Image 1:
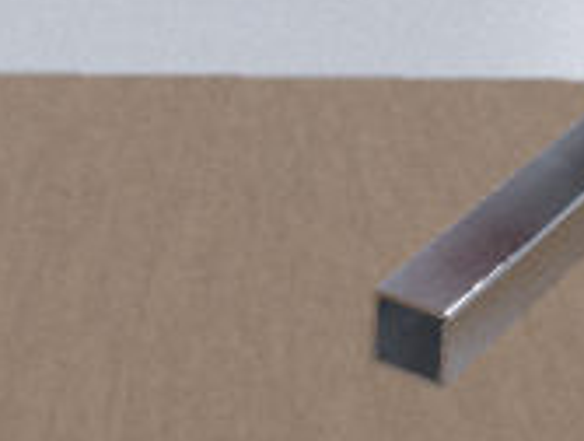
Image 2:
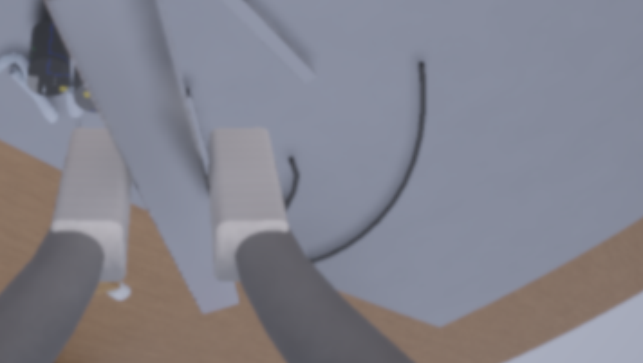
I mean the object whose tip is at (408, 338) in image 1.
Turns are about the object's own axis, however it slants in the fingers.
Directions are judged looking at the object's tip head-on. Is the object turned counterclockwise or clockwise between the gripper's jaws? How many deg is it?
14.5° clockwise

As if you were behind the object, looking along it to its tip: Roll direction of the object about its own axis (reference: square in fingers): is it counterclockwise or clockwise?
counterclockwise

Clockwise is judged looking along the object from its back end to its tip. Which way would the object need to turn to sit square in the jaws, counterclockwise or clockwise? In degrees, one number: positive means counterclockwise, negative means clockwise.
-14.5

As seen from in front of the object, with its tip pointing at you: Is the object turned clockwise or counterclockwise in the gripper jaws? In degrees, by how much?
14.5° clockwise
